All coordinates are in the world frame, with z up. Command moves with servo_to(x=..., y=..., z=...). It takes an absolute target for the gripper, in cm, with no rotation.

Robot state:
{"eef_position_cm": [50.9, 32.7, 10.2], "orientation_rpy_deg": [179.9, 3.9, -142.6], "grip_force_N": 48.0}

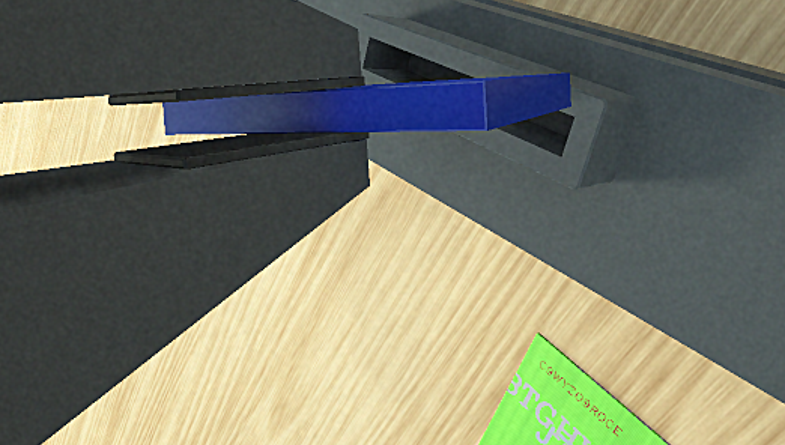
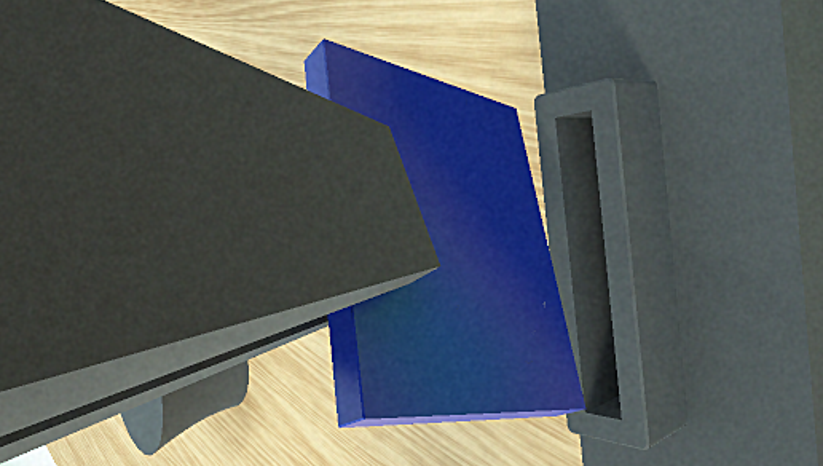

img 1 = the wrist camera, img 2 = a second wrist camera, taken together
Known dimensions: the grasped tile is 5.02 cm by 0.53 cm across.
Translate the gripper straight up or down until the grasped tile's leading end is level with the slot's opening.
servo_to(x=50.9, y=32.7, z=8.9)
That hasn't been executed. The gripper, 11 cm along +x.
servo_to(x=61.9, y=32.7, z=10.2)
